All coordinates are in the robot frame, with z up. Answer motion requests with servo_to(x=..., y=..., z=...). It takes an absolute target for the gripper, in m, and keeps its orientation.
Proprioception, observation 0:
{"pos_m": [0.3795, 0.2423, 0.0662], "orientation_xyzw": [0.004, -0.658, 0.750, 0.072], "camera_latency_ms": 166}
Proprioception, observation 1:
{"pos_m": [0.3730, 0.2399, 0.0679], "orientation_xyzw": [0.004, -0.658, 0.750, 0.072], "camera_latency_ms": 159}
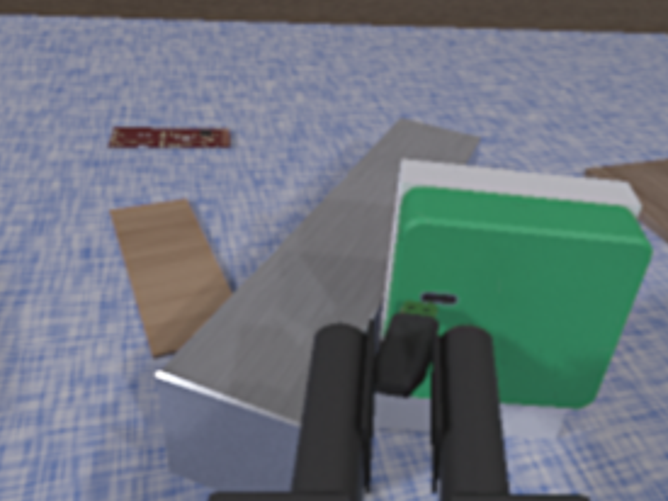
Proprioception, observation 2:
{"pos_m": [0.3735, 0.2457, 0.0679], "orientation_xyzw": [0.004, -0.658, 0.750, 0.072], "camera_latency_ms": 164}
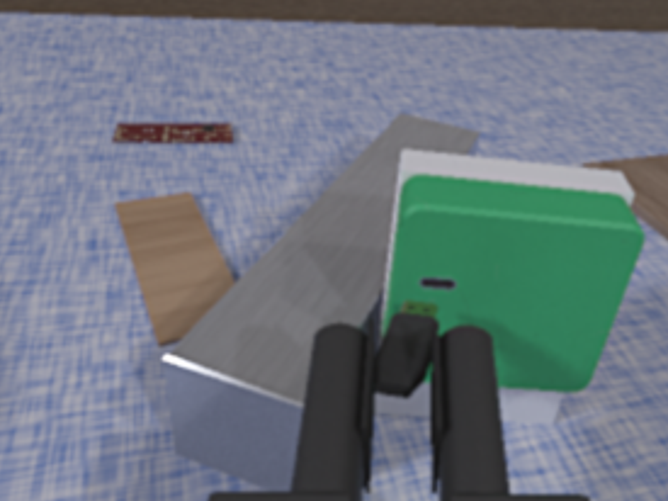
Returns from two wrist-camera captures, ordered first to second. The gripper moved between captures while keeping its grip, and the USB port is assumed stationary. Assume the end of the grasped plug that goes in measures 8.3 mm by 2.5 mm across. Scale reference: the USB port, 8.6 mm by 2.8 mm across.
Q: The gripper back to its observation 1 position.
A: servo_to(x=0.3730, y=0.2399, z=0.0679)
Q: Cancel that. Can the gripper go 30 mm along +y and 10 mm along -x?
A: servo_to(x=0.3635, y=0.2757, z=0.0679)
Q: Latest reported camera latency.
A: 164 ms
